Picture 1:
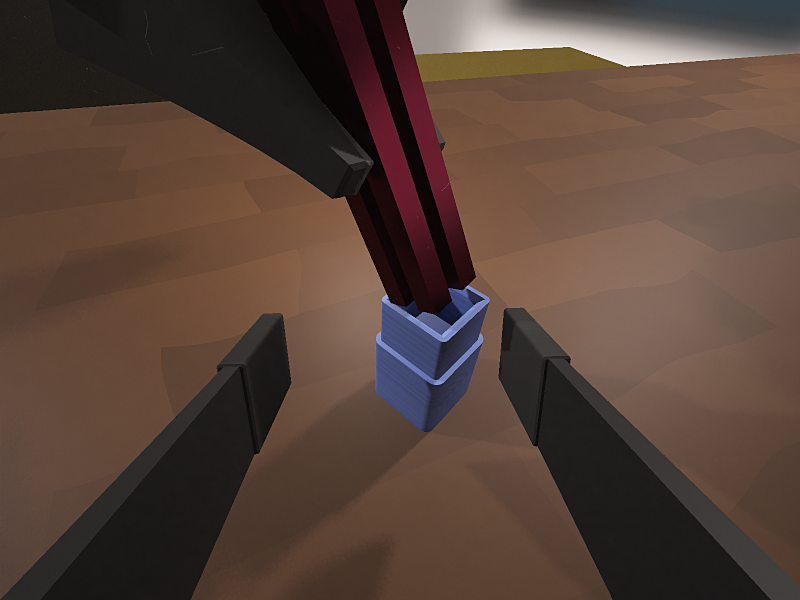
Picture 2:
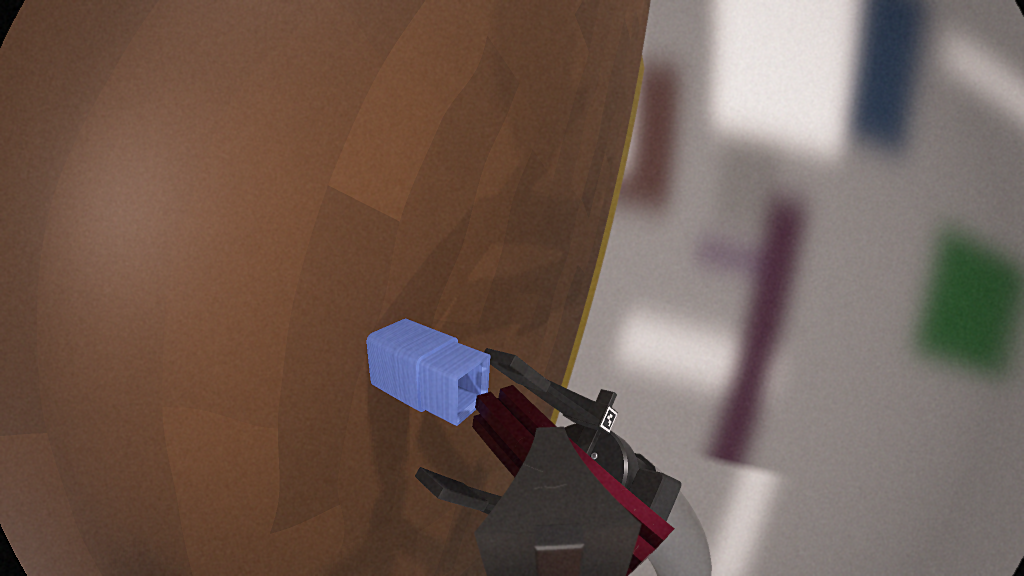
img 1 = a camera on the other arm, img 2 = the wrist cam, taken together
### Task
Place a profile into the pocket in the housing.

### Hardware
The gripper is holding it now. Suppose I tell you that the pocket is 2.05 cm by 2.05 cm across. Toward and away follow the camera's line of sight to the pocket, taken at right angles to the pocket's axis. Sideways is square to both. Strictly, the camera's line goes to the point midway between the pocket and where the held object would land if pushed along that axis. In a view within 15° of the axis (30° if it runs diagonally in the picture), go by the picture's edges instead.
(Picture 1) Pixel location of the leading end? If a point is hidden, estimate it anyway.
(432, 290)
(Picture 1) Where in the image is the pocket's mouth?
(436, 299)
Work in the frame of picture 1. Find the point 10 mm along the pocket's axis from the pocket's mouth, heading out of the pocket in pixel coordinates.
(439, 277)
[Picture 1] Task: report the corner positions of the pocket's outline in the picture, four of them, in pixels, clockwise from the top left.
(394, 299), (431, 272), (477, 299), (442, 331)
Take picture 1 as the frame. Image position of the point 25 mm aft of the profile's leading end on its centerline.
(407, 218)
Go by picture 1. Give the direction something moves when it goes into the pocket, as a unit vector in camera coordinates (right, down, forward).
[-0.05, 0.71, 0.70]
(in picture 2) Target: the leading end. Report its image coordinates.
(492, 406)
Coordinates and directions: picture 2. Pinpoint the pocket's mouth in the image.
(473, 390)
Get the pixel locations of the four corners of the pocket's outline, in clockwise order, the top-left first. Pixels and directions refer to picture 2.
(460, 381), (486, 362), (483, 397), (460, 417)
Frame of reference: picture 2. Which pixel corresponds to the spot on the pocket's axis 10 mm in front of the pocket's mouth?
(491, 397)
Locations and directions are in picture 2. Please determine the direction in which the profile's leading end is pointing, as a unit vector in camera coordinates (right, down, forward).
[-0.59, -0.39, 0.71]
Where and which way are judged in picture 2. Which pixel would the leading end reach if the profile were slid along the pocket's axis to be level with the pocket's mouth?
(475, 398)
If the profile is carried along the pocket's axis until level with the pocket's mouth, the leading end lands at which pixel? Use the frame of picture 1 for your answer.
(429, 311)
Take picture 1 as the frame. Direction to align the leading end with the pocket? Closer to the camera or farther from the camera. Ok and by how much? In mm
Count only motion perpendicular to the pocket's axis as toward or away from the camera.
6.4 mm farther
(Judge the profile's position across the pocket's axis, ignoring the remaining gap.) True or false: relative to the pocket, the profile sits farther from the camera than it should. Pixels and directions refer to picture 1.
False
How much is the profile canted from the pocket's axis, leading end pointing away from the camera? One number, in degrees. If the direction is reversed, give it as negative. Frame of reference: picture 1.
-9
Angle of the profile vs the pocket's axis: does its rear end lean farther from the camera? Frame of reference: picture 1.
Yes
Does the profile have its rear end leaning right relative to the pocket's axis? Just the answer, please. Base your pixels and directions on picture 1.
No
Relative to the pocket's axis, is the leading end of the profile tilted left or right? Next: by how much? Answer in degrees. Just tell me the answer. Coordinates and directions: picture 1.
24° right
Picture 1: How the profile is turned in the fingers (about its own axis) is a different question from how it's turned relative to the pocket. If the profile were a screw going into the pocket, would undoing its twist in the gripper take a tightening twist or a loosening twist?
It would take a loosening twist of 8 degrees.
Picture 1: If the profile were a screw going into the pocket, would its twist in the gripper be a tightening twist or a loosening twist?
It would be a tightening twist of 8 degrees.
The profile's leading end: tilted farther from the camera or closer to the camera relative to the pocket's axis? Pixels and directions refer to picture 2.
Farther
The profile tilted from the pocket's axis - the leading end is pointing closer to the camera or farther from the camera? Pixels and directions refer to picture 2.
Farther
